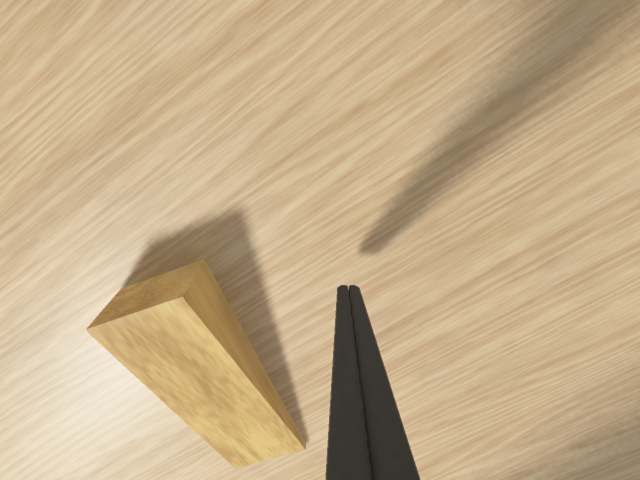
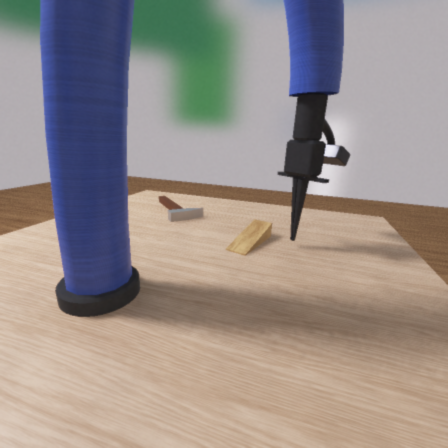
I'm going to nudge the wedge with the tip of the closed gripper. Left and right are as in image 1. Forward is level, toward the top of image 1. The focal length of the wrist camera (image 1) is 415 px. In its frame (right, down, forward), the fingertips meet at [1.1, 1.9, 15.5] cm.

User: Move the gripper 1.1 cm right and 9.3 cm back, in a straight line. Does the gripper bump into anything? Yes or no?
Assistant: No

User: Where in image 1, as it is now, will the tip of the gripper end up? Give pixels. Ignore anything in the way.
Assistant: [366, 461]

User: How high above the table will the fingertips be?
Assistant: 1.3 cm

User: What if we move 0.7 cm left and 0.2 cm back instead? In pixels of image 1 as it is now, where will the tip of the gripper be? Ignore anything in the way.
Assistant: [330, 294]
